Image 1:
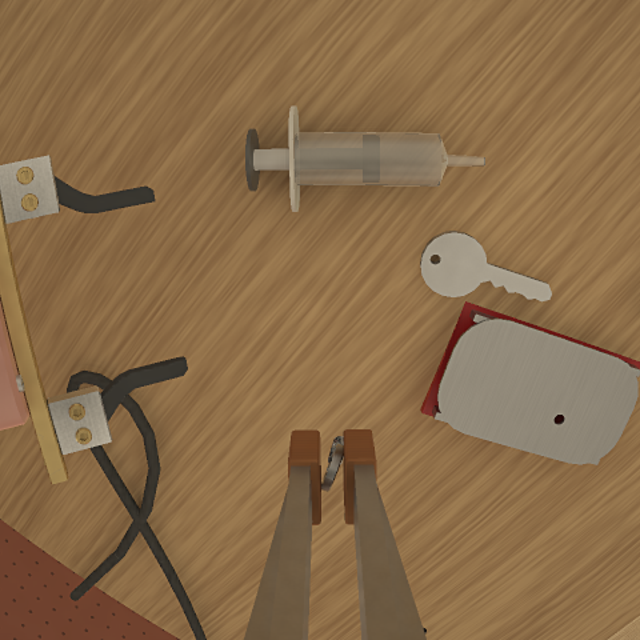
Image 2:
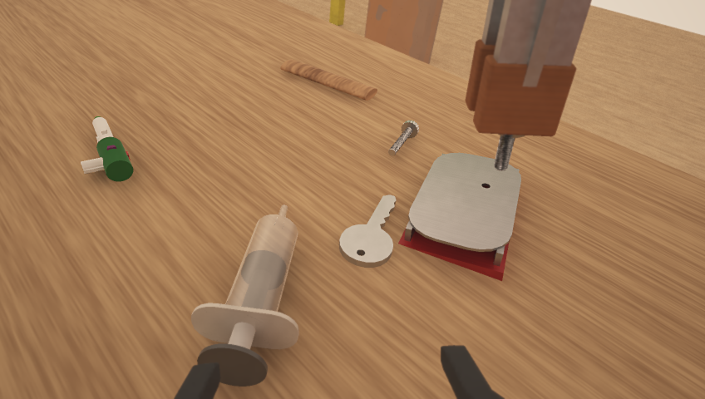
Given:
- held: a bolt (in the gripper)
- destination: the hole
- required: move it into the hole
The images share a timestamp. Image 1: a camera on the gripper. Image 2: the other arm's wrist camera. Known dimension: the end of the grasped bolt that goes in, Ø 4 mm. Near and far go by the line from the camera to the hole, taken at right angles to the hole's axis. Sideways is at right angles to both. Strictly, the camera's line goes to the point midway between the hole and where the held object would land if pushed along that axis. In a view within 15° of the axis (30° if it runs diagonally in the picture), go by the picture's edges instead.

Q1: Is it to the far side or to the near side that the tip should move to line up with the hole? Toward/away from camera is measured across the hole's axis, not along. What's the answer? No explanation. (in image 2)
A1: far side

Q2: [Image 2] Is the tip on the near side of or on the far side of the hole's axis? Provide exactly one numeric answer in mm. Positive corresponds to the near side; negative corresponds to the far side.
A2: 94.1

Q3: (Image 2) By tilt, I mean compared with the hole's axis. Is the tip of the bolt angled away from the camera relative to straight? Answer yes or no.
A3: yes

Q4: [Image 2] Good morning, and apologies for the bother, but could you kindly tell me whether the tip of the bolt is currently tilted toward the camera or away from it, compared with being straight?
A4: Away
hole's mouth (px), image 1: (559, 419)
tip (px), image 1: (340, 441)
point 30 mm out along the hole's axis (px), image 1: (583, 451)
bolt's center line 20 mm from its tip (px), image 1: (331, 472)
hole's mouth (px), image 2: (485, 185)
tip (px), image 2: (500, 167)
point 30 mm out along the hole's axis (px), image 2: (497, 137)
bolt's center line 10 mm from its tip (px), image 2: (507, 138)
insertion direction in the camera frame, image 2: [-0.01, 0.81, 0.59]
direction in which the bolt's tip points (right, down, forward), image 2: [0.04, 0.74, 0.67]
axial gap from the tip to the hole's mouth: 66.8 mm
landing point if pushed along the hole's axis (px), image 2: (462, 316)
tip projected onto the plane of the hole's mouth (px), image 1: (340, 366)
